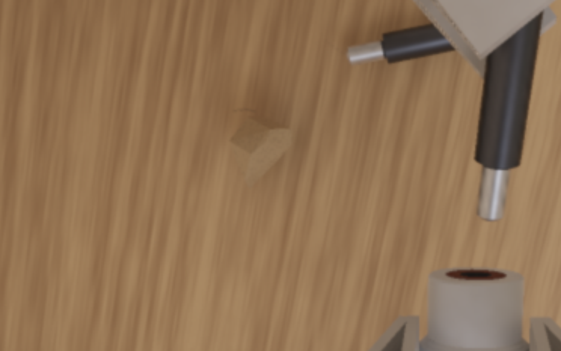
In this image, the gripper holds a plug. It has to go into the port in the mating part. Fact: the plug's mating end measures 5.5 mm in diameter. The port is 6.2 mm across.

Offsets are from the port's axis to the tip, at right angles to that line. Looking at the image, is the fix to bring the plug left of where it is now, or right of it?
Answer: The fix is to bring it left.
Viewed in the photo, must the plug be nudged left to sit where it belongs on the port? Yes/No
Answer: Yes
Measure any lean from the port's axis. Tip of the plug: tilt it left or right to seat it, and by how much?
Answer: Right by 6°
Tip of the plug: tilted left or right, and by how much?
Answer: Left by 6°
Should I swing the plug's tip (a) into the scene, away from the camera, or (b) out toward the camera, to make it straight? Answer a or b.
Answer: b
